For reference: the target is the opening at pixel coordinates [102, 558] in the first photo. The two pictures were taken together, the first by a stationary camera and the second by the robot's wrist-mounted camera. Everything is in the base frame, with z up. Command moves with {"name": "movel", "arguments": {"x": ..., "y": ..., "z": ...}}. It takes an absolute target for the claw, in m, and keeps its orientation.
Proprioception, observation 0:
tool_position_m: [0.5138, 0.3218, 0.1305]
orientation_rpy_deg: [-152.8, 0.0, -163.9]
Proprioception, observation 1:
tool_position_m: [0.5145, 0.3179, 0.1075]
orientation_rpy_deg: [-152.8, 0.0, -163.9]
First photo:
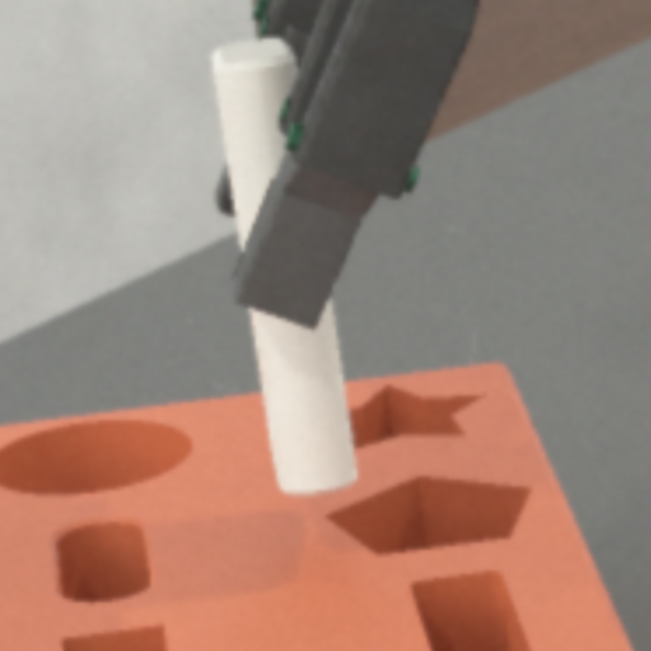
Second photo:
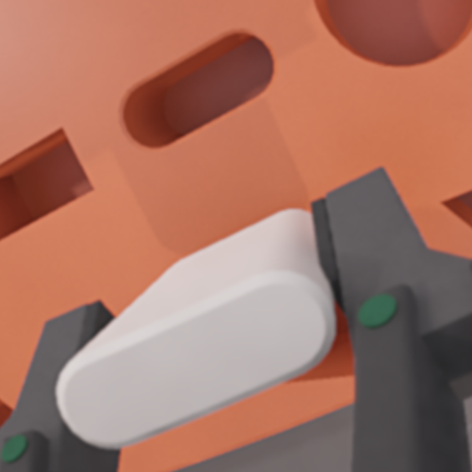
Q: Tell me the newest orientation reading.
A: [-152.8, 0.0, -163.9]

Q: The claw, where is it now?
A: [0.5145, 0.3179, 0.1075]

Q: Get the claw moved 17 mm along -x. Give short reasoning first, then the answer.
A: Now at [0.5145, 0.3179, 0.1075]
Move by [-0.0170, 0.0000, 0.0000]
x: 0.5145 - 0.0170 = 0.4975
y: 0.3179 + 0.0000 = 0.3179
z: 0.1075 + 0.0000 = 0.1075
Final answer: {"name": "movel", "arguments": {"x": 0.4975, "y": 0.3179, "z": 0.1075}}
